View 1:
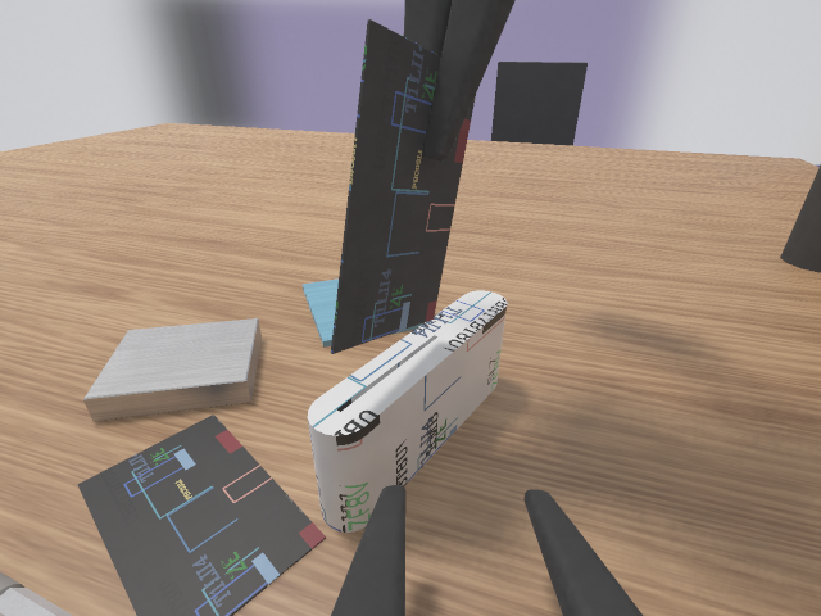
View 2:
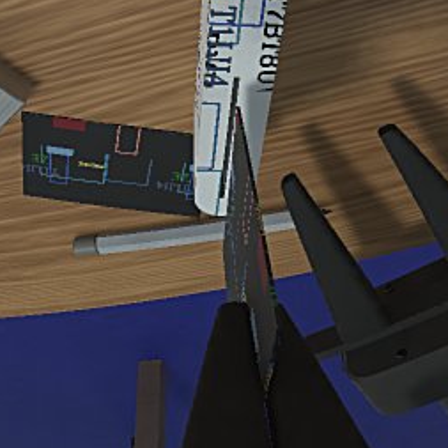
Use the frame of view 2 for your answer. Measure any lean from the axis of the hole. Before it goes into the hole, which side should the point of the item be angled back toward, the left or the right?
It should be angled back toward the right.
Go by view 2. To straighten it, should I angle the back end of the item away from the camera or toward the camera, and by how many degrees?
Away from the camera, 14 degrees
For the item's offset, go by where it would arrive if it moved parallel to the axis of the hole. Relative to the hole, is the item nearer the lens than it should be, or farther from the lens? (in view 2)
Farther
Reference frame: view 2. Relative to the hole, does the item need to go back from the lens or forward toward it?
Forward toward the lens, 2 mm.
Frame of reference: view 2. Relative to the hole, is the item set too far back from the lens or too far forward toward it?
Too far back from the lens, 2 mm.
